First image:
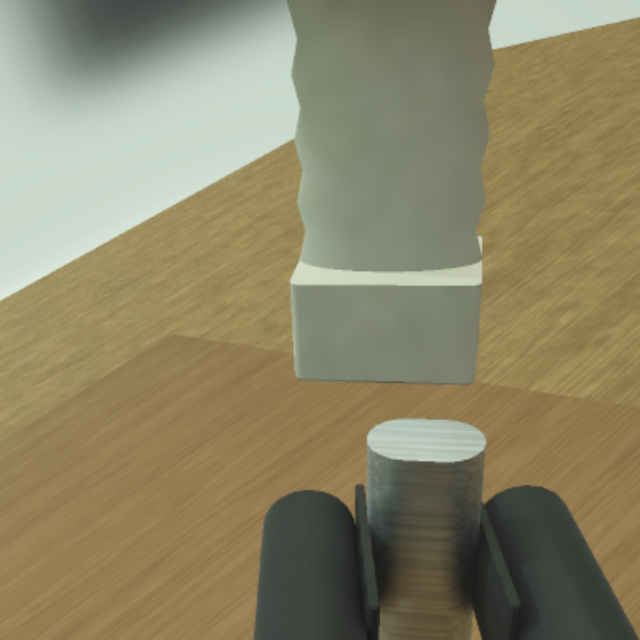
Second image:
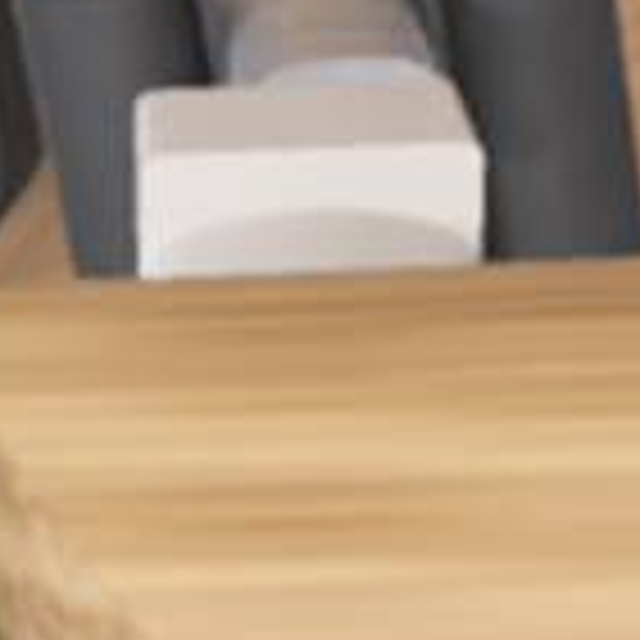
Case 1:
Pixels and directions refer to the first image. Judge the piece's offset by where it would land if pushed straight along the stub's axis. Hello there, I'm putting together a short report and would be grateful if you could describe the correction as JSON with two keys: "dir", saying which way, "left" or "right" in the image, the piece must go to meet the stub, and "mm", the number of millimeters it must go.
{"dir": "right", "mm": 3.4}
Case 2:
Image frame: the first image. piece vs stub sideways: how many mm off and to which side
3.4 mm, left
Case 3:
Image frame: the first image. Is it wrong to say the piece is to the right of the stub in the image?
Yes
